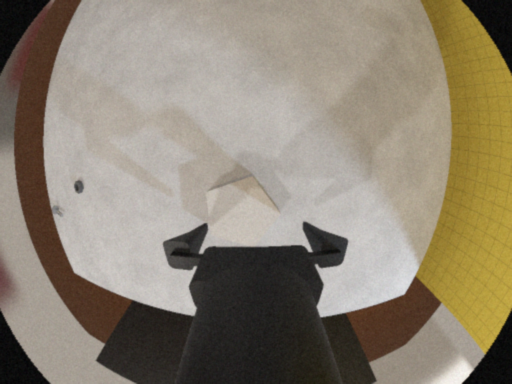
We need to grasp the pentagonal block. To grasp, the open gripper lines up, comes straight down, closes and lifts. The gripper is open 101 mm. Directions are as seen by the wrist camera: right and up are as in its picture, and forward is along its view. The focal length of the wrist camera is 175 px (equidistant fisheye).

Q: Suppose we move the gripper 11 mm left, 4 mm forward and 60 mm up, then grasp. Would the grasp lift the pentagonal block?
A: No

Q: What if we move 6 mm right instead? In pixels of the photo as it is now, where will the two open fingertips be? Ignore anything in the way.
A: [213, 226] and [307, 224]

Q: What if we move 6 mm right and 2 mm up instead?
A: [213, 224] and [308, 223]

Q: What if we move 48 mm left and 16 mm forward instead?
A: [174, 222] and [257, 223]
